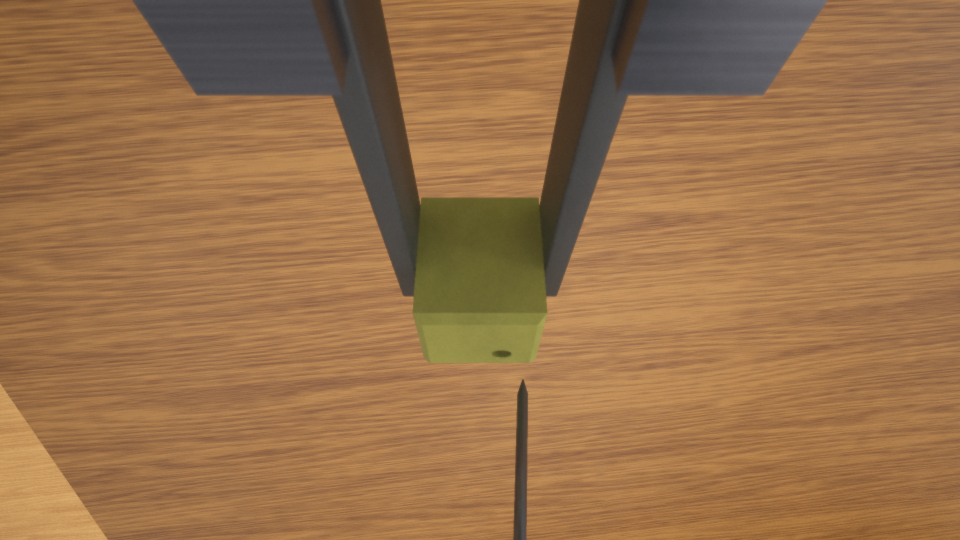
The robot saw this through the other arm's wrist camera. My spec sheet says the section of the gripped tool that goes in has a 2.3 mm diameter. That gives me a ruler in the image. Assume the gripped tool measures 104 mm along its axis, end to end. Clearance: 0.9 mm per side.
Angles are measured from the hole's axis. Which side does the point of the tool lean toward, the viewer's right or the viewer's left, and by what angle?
The viewer's right, 4°
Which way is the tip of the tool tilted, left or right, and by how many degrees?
Right, 4 degrees
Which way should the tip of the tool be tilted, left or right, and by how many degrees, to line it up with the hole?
Left, 4 degrees
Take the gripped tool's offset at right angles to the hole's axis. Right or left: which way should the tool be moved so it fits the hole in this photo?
left
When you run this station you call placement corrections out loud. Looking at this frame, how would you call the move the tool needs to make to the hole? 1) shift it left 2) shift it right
1
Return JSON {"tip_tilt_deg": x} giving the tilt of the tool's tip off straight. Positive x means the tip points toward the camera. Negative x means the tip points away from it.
{"tip_tilt_deg": -11}
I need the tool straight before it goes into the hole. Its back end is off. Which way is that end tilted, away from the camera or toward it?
Toward the camera.
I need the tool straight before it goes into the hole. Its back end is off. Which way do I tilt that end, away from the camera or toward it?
Away from the camera.
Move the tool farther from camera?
No
